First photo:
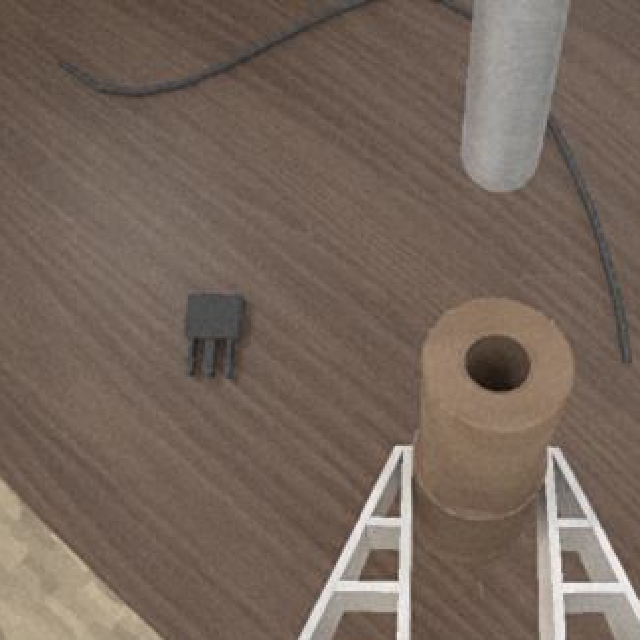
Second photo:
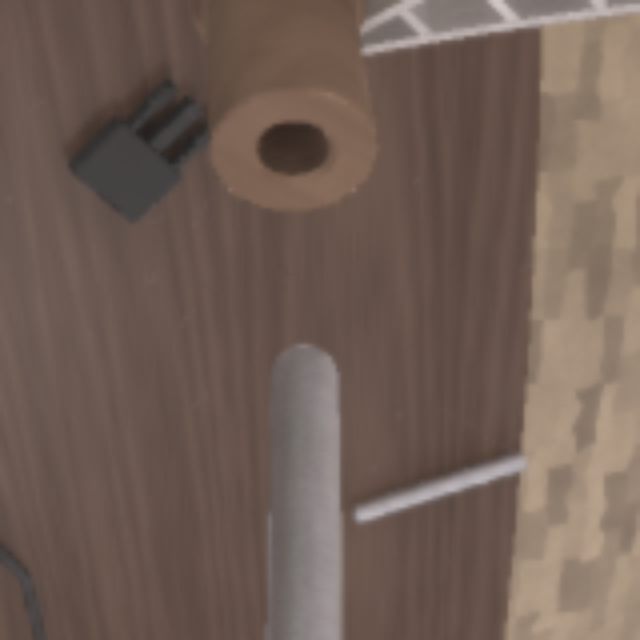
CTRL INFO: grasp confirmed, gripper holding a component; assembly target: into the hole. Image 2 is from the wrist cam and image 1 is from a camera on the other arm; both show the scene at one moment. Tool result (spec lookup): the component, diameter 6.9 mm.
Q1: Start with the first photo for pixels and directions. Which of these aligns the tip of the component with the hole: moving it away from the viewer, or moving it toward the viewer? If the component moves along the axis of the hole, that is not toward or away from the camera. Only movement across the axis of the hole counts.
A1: toward
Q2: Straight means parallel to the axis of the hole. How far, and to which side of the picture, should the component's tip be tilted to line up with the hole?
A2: 2° to the right
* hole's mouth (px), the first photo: (498,359)
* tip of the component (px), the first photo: (496,181)
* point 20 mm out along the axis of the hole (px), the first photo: (516,257)
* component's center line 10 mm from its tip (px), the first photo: (508,96)
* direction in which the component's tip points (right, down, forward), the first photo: [0.03, 0.37, 0.93]
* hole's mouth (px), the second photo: (293,153)
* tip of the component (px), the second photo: (304,353)
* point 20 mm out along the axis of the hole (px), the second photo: (304,274)
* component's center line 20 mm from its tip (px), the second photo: (305,507)
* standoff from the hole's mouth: 28.0 mm
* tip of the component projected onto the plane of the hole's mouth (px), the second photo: (289,177)
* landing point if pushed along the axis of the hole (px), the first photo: (477,339)
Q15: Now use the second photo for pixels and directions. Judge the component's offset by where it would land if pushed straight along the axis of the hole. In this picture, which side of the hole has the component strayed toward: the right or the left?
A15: It has strayed toward the left.
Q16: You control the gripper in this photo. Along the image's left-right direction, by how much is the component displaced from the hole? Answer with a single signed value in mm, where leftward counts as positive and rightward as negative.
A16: +0.7 mm
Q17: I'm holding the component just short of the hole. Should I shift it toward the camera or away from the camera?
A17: I should shift it toward the camera.
